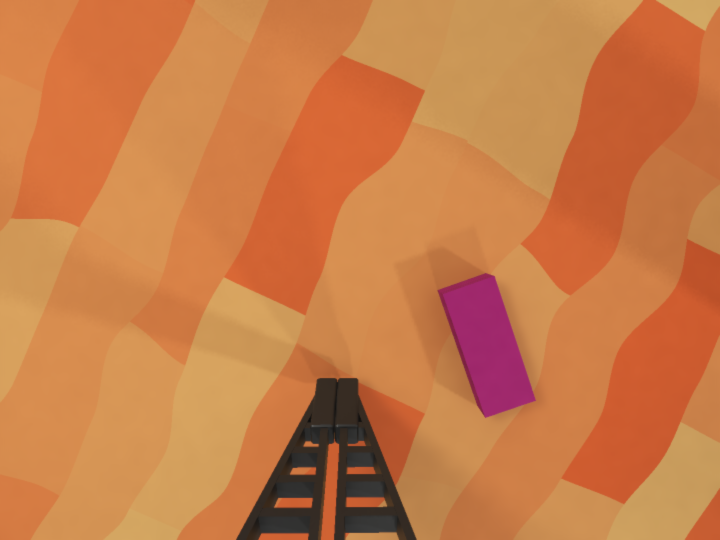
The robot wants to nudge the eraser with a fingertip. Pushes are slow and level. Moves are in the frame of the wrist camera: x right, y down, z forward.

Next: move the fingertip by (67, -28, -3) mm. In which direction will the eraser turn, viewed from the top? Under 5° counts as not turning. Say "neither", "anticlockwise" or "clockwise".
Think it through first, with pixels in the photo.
The push goes from (337, 386) to (500, 318).
In the photo, it goes mostly right.
The center of mass is at (485, 344).
The push's line passes above the center of mass.
Pushing right, above the center of mass, turns it clockwise.
Answer: clockwise

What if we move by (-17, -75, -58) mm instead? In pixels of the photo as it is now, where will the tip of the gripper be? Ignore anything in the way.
(264, 174)
